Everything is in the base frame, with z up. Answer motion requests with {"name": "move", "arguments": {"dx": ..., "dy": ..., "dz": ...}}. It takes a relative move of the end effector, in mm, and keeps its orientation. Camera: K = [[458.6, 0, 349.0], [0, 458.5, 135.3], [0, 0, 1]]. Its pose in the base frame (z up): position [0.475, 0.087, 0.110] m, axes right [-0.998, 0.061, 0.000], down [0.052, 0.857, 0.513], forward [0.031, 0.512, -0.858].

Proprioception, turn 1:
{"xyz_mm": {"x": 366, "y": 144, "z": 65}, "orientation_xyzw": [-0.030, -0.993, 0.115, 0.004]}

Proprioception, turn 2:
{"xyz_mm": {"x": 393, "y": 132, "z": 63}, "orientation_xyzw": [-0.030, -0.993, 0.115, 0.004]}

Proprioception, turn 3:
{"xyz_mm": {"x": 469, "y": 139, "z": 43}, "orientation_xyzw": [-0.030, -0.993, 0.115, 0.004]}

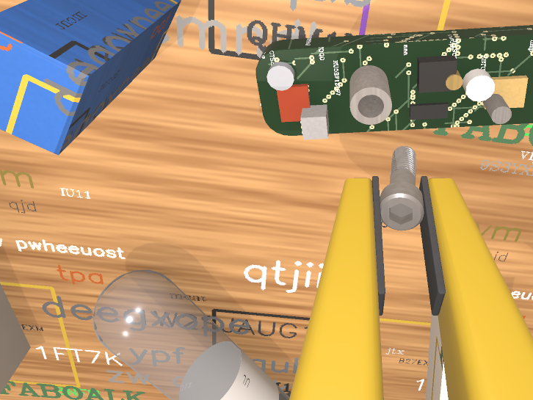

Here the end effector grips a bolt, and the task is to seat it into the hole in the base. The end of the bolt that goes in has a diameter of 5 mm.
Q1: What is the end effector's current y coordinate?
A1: 139 mm
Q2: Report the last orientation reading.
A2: [-0.030, -0.993, 0.115, 0.004]
